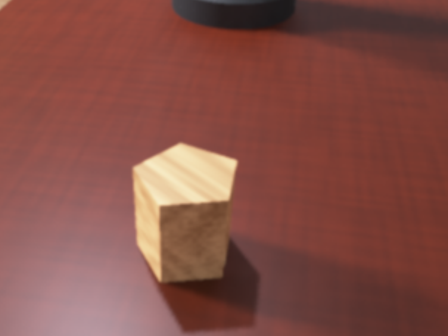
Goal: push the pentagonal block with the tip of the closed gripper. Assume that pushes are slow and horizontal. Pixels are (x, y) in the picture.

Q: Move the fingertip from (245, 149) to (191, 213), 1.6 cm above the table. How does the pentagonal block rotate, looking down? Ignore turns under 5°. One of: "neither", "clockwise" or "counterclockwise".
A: neither
